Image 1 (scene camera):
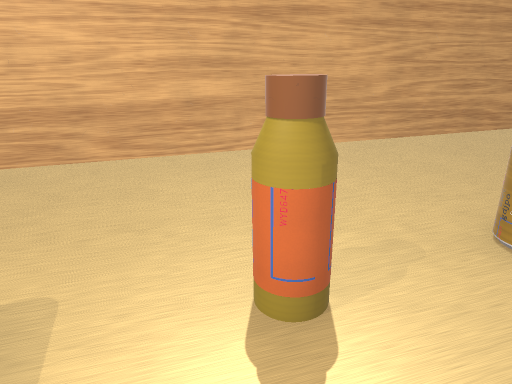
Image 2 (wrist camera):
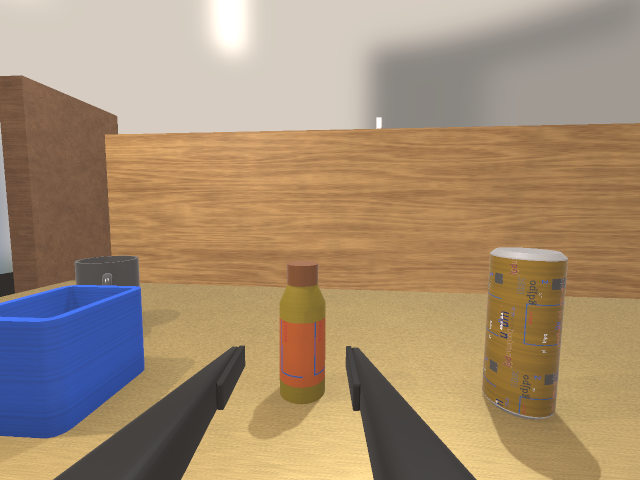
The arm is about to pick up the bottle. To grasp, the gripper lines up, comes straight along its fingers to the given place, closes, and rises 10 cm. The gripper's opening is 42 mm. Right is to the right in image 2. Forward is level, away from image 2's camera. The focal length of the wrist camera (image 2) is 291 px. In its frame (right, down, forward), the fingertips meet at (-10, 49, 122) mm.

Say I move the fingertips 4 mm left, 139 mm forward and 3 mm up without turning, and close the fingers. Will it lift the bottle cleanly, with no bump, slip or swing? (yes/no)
yes

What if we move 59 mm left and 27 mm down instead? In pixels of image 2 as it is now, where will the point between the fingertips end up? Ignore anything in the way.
(158, 414)
